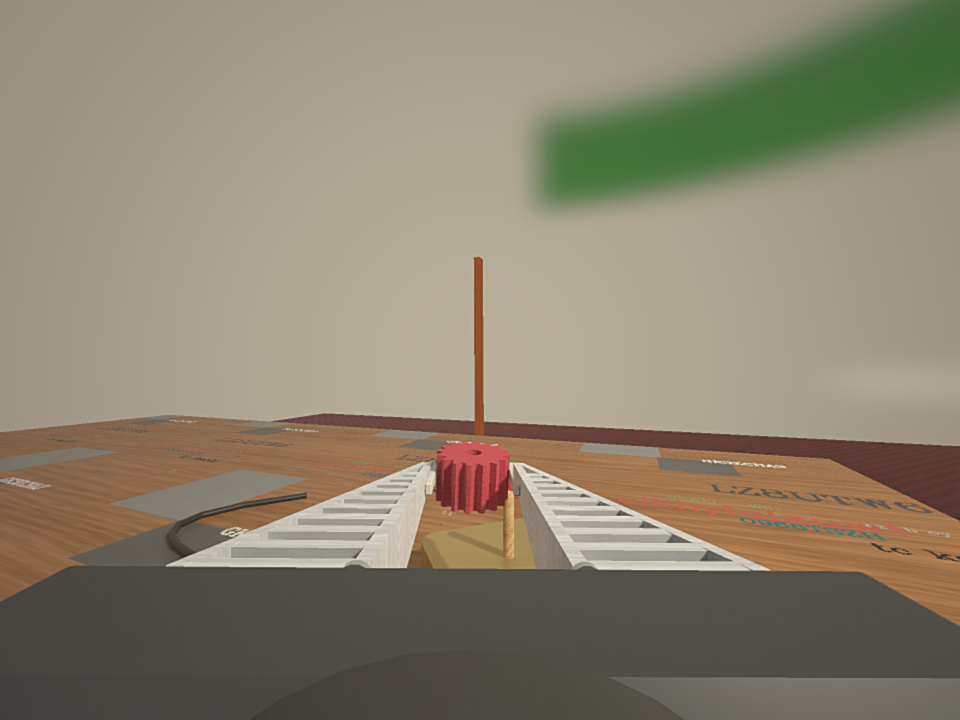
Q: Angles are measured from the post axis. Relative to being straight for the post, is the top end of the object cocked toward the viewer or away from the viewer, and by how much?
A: Toward the viewer, 6.2°

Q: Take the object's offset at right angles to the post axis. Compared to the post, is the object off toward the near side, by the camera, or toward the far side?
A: Toward the near side, 24.5 mm.

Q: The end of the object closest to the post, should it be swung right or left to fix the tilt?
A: It should be swung right.

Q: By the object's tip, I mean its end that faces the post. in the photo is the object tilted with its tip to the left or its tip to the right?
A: left

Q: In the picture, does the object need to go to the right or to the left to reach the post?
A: It needs to go to the right.

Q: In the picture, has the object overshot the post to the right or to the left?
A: It has overshot to the left.
